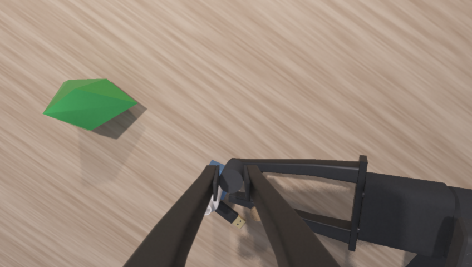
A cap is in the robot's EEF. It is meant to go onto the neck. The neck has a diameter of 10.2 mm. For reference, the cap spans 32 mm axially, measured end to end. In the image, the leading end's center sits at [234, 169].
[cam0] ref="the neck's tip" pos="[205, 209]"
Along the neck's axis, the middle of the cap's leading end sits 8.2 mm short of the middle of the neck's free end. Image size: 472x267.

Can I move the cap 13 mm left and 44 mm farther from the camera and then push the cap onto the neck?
Not yet. Tilt the cap's back end 2 degrees right, pivoting on its leading end. Then make that move, and slide it straight on.
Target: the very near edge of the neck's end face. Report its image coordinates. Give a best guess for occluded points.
[207, 204]
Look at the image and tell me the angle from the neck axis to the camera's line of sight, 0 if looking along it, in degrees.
27
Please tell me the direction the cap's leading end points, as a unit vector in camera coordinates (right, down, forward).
[0.10, -0.11, 0.99]
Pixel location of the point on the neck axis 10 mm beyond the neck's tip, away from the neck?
[203, 215]
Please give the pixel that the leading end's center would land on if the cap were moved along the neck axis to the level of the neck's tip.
[235, 166]
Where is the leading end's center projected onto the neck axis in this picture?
[203, 214]
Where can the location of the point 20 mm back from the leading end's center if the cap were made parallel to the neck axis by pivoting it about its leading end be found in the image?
[233, 177]
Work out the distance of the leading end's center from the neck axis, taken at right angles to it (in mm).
46
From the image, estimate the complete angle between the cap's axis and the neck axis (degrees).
3
